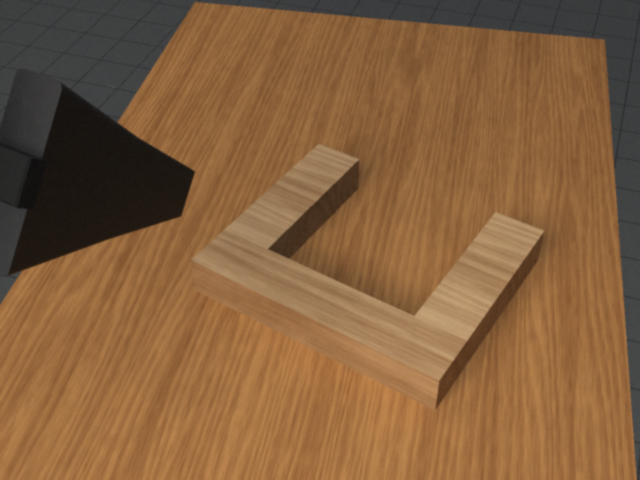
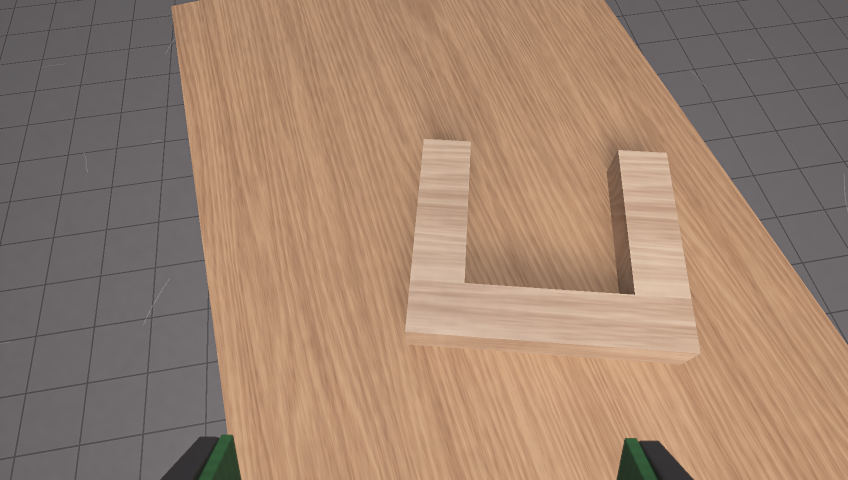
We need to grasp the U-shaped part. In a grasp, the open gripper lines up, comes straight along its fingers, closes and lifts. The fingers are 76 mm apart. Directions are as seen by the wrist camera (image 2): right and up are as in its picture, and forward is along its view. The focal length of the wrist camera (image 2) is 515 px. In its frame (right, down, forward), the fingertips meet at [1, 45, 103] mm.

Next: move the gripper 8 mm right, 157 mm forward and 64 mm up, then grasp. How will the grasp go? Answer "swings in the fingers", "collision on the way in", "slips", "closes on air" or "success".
success
